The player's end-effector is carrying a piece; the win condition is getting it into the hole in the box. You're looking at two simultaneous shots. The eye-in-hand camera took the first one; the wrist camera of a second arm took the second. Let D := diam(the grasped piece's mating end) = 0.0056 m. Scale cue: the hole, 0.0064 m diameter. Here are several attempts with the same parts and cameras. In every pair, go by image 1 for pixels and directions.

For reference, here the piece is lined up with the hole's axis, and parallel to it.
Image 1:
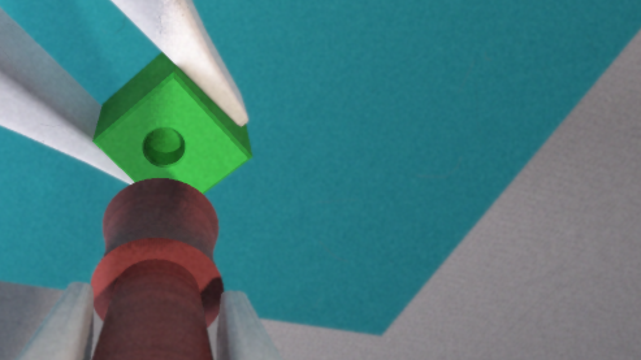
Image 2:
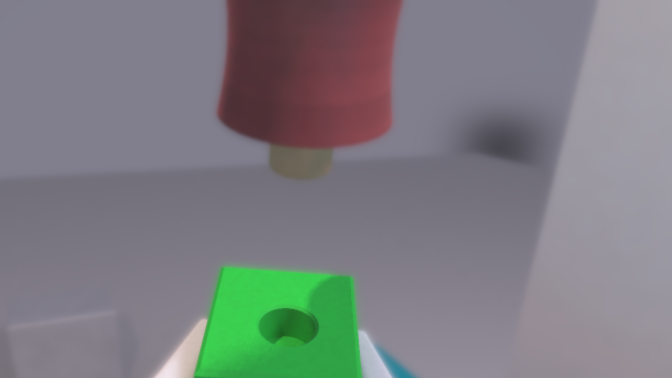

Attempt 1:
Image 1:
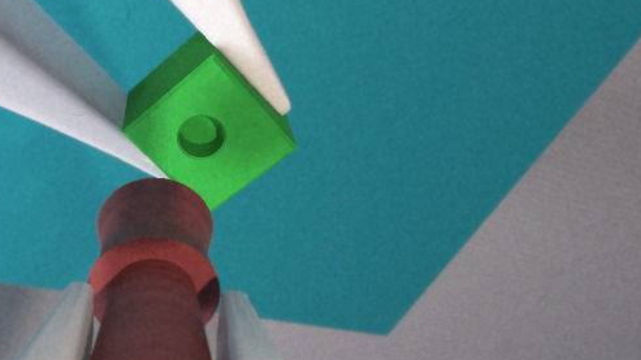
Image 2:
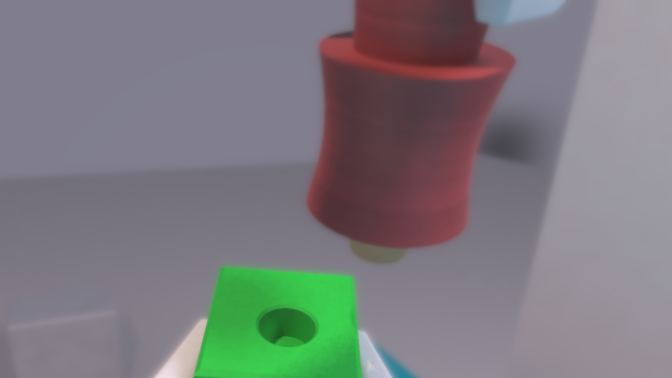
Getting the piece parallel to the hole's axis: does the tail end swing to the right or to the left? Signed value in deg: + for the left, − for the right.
1

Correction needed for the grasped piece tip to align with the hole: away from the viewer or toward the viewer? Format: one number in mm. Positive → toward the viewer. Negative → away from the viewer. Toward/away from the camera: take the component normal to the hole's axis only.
5.1

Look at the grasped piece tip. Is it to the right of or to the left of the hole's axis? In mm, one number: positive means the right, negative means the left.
-6.3

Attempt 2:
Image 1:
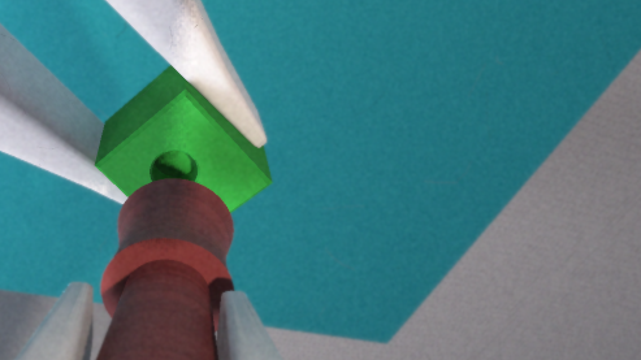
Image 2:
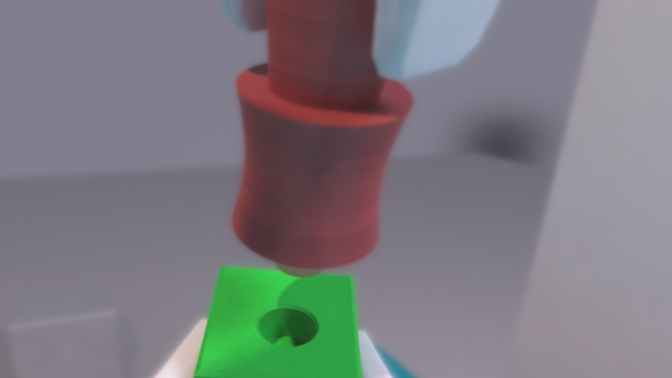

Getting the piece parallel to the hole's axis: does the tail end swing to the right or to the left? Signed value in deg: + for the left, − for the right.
-3

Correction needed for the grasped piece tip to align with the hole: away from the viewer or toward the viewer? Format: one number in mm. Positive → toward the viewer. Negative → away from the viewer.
1.6

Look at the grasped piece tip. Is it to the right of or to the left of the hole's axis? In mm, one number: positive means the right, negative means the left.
0.4
